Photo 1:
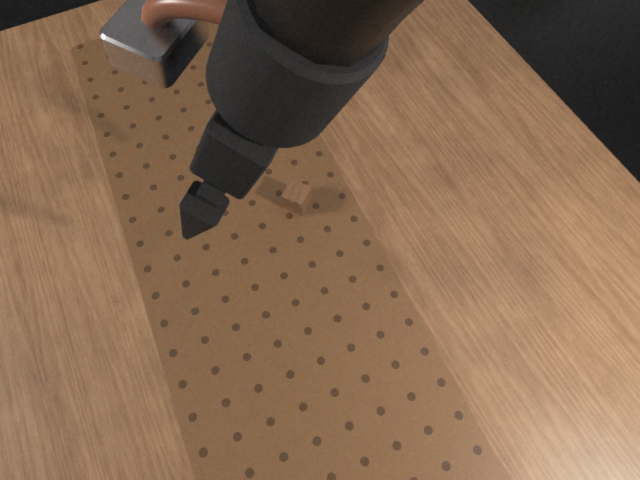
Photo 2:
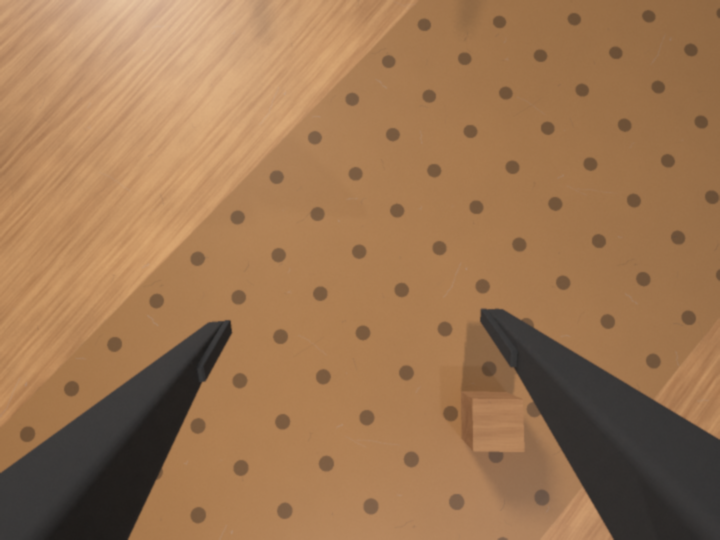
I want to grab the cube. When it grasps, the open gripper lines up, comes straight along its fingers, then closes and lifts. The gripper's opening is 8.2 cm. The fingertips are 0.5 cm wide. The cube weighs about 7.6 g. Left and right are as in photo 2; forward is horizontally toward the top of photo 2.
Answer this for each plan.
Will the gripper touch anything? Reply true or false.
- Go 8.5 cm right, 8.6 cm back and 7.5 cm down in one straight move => false
